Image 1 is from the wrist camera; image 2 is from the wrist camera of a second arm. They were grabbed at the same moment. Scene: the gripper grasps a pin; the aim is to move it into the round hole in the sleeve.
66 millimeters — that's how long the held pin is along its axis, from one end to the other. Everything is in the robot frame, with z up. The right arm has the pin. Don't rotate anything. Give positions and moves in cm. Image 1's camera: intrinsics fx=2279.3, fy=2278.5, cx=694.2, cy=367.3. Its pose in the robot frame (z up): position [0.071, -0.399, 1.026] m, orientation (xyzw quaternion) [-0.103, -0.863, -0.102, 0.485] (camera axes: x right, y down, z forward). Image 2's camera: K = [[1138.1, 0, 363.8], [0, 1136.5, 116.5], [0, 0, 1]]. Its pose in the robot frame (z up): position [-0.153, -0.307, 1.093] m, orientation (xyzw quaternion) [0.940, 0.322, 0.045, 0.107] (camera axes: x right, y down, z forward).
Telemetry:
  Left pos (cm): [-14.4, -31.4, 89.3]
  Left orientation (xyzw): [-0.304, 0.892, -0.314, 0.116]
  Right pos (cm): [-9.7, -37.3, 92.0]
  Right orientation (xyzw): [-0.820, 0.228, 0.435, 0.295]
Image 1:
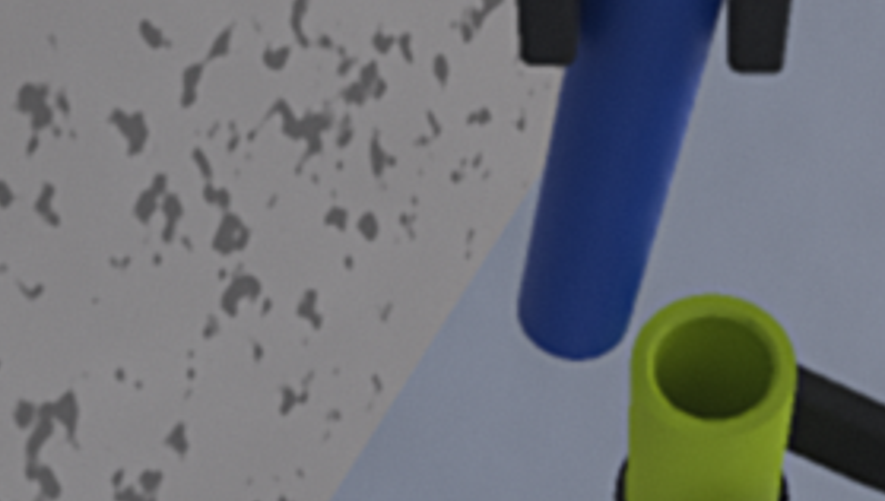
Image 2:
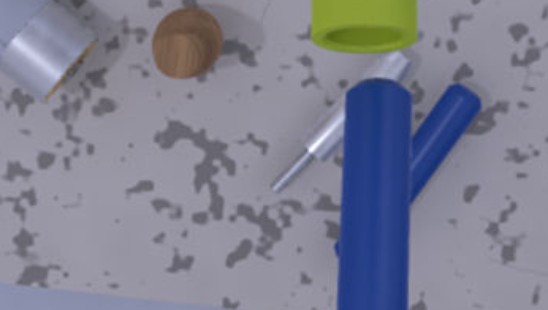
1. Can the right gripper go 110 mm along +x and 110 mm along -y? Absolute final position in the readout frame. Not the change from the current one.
[1.3, -48.3, 92.0]
